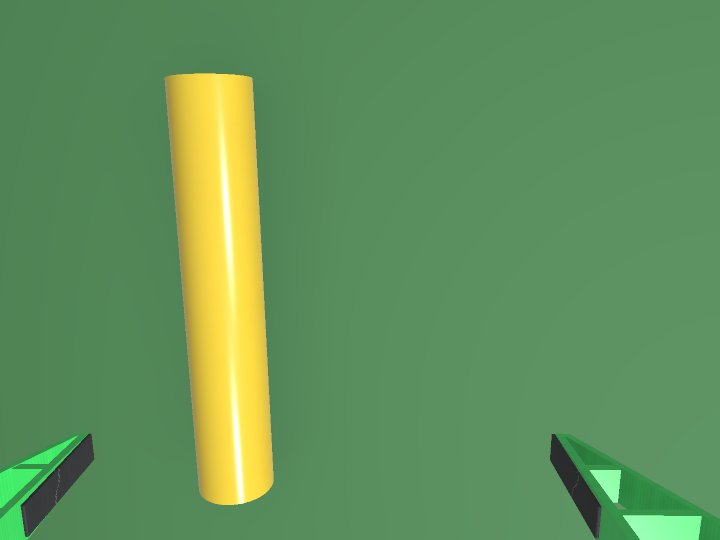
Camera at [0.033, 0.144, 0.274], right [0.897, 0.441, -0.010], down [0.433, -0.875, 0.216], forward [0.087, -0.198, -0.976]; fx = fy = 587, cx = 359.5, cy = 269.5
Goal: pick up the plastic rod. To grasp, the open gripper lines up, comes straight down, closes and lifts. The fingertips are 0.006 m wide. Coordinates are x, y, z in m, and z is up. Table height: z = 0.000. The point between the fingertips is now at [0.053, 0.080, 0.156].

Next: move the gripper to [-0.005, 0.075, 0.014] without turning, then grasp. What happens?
It's held firmly, and lifts cleanly.

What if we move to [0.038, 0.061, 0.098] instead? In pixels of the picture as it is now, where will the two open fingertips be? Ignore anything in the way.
[109, 383] and [424, 383]

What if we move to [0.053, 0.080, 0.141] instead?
[119, 416] and [532, 417]

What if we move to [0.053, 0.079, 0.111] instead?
[160, 371] and [502, 371]

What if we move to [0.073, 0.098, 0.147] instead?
[215, 397] and [652, 397]

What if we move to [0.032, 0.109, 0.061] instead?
[184, 226] and [461, 225]

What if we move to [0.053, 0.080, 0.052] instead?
[212, 312] and [469, 312]

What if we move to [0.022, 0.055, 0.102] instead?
[49, 383] and [371, 383]

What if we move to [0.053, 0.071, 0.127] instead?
[130, 418] and [501, 418]
